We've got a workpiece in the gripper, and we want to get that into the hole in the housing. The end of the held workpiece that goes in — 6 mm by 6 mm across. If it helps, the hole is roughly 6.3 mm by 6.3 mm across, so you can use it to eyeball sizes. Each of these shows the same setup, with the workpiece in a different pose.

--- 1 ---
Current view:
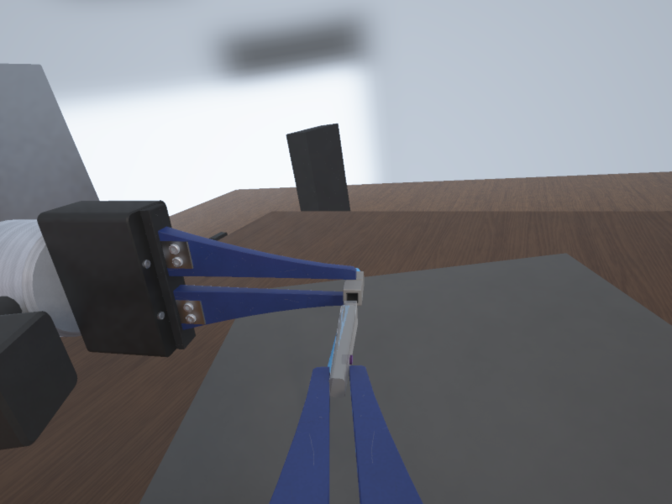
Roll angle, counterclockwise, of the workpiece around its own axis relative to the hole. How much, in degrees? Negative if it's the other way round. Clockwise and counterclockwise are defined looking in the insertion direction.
0
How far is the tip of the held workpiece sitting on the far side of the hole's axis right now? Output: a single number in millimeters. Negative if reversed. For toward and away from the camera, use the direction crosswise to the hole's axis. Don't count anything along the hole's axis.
0.0
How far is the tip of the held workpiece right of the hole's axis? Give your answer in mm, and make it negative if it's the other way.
0.0
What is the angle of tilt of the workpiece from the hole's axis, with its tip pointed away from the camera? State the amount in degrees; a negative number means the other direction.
0
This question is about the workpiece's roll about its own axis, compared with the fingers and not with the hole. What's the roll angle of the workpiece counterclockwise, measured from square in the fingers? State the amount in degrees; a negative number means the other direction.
0
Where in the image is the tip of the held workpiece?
[351, 305]
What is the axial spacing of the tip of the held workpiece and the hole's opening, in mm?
7.7 mm

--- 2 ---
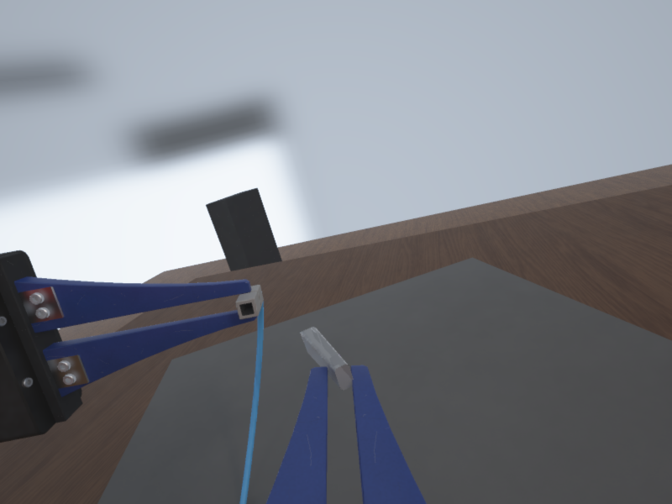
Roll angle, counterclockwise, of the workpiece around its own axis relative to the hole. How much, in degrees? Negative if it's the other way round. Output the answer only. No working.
+7
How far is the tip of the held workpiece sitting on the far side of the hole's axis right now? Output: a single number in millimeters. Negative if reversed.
+8.1
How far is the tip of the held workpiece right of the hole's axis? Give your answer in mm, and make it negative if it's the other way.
+32.4
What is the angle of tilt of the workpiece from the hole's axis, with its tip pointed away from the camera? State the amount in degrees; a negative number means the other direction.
+13
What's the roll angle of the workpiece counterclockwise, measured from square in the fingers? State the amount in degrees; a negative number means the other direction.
+17
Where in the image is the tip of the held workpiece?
[307, 335]
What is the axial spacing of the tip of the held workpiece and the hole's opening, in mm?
2.1 mm

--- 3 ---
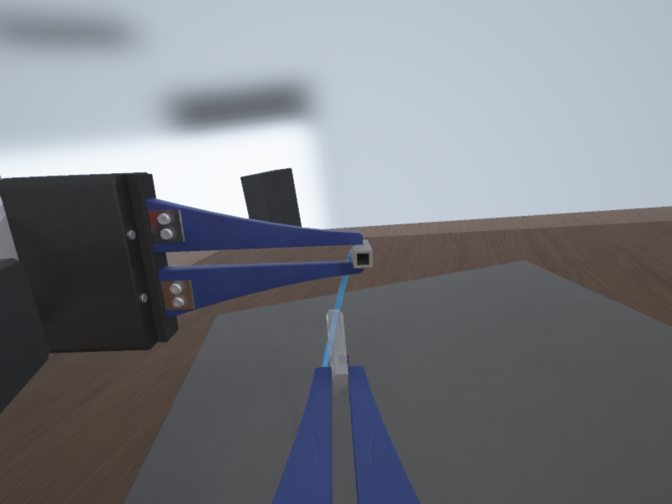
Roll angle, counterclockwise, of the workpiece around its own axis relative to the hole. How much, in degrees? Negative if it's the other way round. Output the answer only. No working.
0
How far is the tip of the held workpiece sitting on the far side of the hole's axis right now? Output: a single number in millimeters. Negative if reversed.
+26.0
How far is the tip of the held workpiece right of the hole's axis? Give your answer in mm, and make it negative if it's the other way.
-18.6
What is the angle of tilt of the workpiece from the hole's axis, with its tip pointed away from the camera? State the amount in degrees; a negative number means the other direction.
-1
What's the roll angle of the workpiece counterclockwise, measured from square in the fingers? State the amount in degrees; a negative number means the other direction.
0
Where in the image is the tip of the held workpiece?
[334, 314]
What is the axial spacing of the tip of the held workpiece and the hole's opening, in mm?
4.9 mm

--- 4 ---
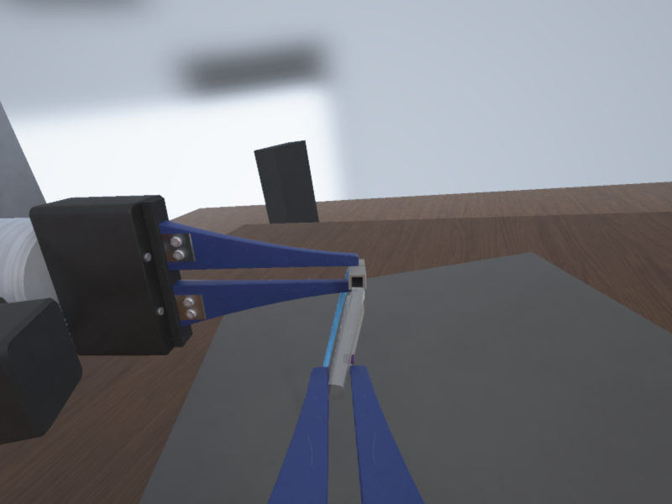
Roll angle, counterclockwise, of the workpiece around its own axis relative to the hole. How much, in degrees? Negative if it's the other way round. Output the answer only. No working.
0
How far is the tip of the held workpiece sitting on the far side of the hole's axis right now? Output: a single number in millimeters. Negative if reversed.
-3.3
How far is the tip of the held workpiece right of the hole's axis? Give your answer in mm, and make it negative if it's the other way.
+0.3
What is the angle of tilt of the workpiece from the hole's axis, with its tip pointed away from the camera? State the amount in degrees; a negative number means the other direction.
-13
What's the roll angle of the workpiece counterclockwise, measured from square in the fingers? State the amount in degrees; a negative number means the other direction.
+2
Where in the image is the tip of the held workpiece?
[358, 292]
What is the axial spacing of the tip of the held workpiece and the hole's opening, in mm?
19.3 mm

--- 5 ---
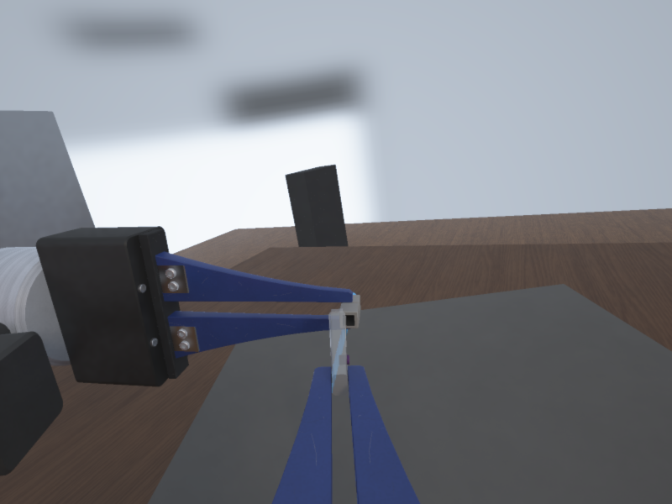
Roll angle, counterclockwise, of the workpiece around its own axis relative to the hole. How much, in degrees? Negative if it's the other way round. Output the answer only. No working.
-1
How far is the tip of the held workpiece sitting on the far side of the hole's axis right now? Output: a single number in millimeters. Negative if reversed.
-3.2
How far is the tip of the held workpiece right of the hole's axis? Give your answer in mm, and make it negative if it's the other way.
-6.6
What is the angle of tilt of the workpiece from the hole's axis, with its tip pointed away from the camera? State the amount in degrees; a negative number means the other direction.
+2
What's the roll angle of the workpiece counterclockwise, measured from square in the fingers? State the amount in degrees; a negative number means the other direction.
0
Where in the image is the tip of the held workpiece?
[337, 314]
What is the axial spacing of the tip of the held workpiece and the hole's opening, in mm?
2.4 mm

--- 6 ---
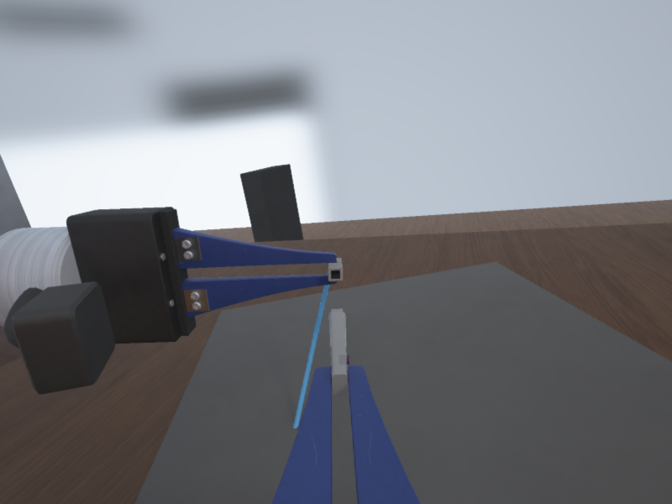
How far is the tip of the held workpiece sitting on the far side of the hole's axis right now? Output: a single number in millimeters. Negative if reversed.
0.0
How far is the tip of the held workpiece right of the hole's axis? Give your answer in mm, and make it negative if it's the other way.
0.0
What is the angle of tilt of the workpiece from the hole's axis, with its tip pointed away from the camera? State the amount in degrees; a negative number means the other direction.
0
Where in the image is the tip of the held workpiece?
[337, 314]
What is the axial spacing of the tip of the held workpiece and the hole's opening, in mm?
59.9 mm

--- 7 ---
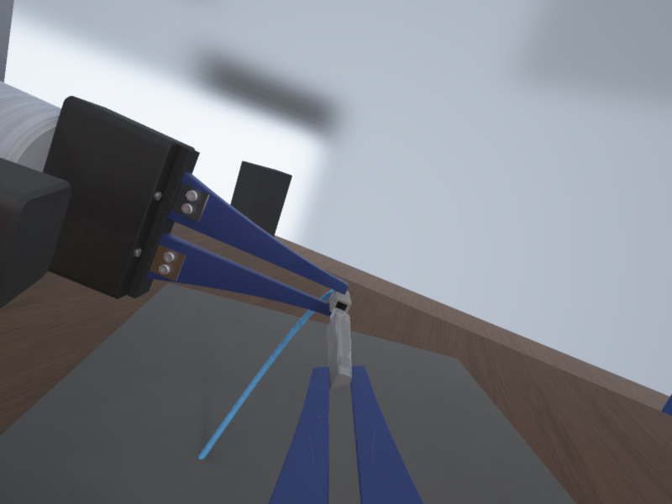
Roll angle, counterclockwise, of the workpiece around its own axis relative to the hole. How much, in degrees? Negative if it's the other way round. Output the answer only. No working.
-1
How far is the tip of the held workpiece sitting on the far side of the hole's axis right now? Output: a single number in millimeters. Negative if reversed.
-4.0
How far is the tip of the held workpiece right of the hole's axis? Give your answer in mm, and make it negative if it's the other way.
-1.8
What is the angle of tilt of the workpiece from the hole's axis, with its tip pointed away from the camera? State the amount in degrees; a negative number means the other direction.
-5
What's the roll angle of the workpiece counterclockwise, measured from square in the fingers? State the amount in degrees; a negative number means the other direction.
-27
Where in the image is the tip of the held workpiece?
[337, 314]
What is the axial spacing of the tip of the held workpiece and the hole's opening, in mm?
19.6 mm

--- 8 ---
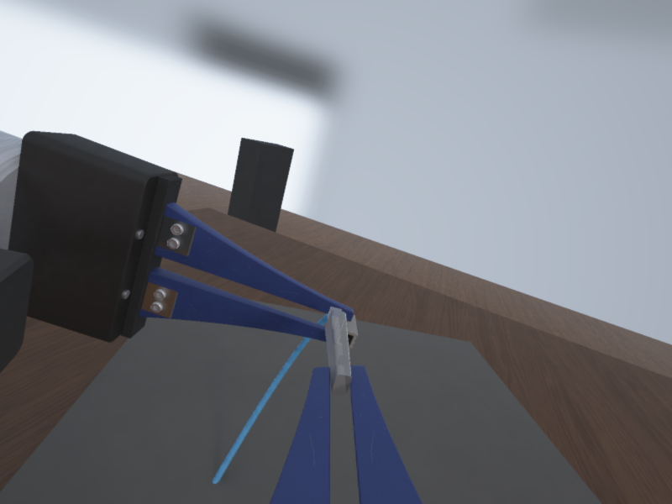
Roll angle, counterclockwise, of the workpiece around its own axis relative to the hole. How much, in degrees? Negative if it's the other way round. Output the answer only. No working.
+5
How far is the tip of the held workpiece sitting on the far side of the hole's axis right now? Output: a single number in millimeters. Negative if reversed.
-17.1
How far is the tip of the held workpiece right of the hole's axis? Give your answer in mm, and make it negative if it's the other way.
-5.4
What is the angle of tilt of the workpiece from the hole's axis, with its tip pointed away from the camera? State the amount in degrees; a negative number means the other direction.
-1
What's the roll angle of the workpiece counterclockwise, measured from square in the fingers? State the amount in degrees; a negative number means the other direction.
-19
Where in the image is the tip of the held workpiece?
[334, 312]
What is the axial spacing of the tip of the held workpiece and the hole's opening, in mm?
2.6 mm
